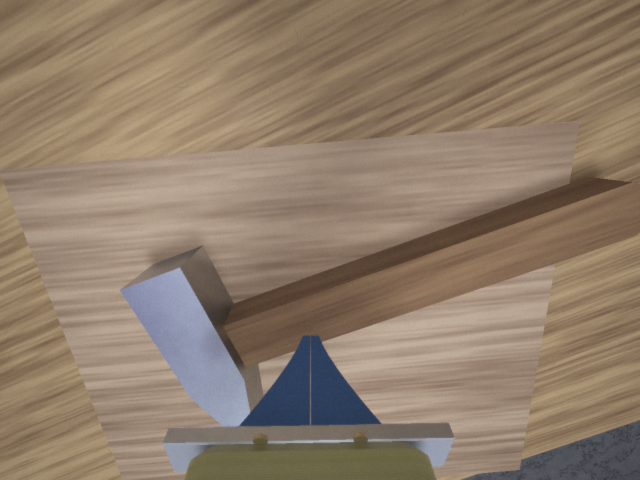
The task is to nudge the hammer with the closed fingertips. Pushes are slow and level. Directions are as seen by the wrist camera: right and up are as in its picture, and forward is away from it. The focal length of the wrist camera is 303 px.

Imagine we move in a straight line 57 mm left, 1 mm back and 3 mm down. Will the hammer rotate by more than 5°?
No.
